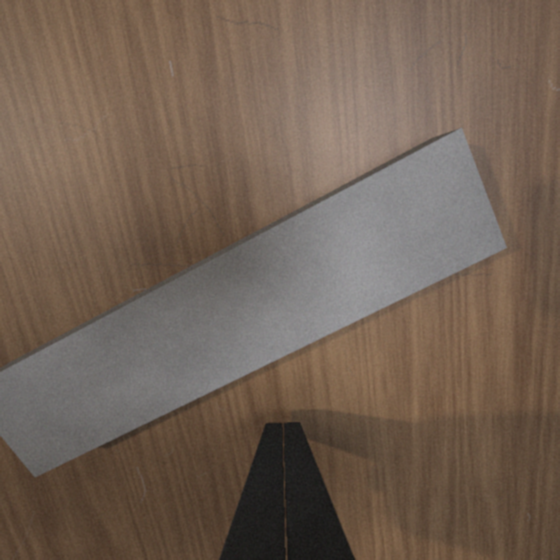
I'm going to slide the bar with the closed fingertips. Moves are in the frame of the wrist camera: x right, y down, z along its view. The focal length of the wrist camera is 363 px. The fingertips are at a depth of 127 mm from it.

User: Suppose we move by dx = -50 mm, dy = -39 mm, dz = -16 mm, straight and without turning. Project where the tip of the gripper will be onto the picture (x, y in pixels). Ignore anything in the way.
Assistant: [118, 325]

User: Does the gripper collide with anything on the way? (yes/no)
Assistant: yes
